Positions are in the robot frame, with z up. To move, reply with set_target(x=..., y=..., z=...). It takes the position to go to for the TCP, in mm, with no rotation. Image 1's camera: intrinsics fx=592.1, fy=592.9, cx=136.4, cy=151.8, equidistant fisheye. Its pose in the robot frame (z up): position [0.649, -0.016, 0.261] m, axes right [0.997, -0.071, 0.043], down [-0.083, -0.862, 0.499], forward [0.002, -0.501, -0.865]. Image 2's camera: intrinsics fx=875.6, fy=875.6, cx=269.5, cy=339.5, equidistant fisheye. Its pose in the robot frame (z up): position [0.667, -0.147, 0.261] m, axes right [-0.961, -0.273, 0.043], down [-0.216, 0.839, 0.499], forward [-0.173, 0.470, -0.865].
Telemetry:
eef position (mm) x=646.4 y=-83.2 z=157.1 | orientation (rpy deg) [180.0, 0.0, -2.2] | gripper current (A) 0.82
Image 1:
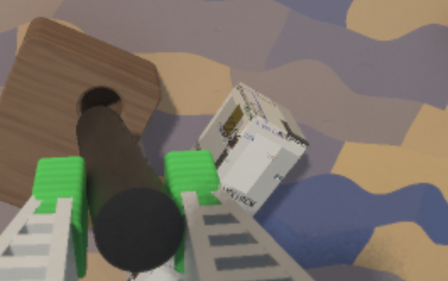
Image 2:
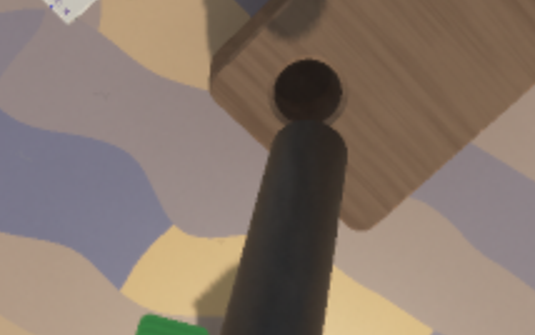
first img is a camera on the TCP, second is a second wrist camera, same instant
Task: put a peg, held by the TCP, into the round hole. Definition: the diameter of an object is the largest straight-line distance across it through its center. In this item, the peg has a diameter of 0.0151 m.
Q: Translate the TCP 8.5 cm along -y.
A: set_target(x=646.4, y=-168.2, z=157.1)
